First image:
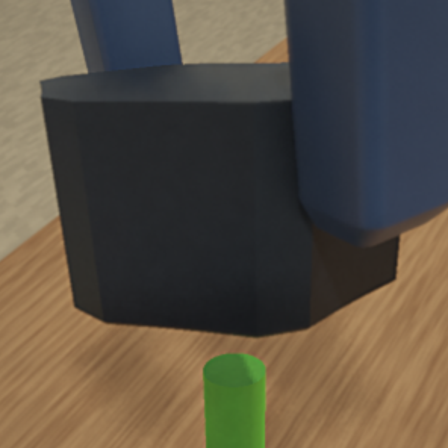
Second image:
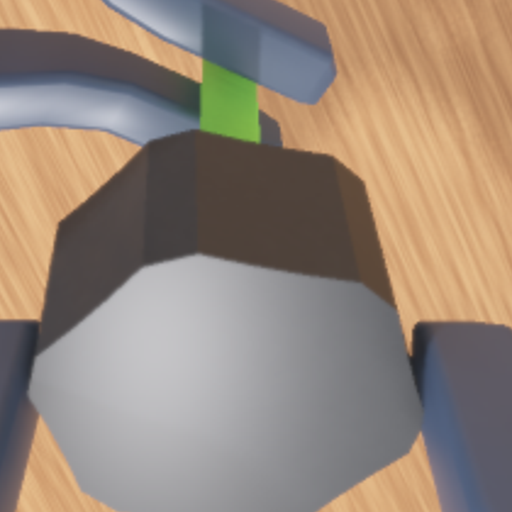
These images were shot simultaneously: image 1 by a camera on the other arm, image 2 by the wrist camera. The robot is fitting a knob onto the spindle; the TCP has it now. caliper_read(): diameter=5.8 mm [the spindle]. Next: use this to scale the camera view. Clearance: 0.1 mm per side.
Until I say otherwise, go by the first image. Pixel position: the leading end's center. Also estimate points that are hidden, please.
(227, 263)
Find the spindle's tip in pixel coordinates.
(234, 369)
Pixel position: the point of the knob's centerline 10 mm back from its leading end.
(223, 137)
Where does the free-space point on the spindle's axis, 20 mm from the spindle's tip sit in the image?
(231, 147)
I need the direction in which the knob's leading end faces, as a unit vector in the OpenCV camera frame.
[0.03, 0.89, 0.45]
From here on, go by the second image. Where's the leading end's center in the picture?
(222, 267)
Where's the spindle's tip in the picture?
(230, 192)
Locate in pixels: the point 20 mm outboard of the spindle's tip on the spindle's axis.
(231, 360)
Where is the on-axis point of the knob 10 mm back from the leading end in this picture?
(227, 361)
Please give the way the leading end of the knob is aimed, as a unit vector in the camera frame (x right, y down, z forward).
[-0.01, -0.52, 0.85]
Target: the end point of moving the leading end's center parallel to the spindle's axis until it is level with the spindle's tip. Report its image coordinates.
(222, 184)
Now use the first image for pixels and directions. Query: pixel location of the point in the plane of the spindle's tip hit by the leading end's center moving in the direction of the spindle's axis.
(229, 375)
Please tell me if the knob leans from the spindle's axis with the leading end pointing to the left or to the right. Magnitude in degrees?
1° right
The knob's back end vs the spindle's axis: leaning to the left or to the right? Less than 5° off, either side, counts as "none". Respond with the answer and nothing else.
none
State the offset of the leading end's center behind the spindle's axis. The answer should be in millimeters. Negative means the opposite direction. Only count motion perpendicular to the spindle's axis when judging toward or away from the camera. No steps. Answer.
-1.0
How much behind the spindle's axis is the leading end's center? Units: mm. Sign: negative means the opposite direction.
-1.0
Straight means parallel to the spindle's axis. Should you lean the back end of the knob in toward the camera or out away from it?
toward
